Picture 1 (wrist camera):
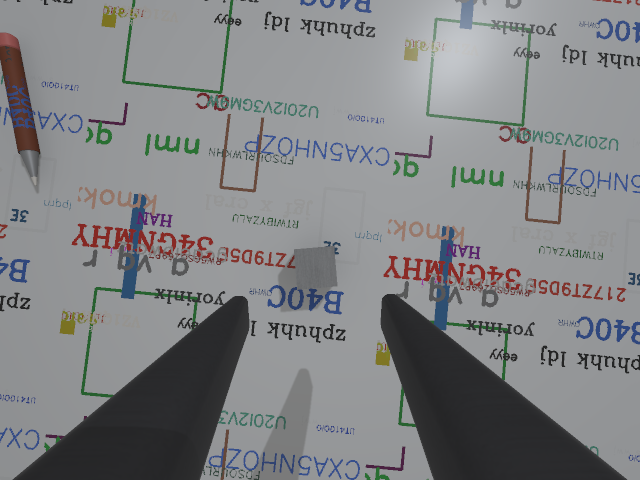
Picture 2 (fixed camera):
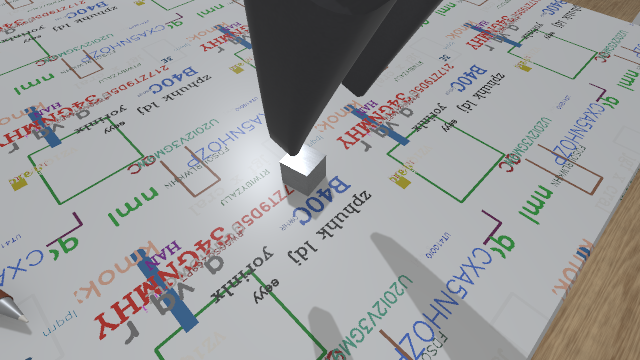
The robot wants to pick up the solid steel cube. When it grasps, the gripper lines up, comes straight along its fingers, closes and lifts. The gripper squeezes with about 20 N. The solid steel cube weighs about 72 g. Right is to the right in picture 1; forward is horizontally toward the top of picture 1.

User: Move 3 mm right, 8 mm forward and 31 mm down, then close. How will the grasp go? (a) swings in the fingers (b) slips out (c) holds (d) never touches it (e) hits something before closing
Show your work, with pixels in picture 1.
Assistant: Open fingertips: (267, 284) and (372, 283)
Their height above the table: 34 mm
Way in: clear.
Between the pads: nothing. They close 11 mm short of it.
Answer: d

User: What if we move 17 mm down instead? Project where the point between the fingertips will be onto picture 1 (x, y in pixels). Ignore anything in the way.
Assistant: (315, 304)

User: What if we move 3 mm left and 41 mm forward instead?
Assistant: (307, 204)

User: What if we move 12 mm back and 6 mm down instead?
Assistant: (315, 338)
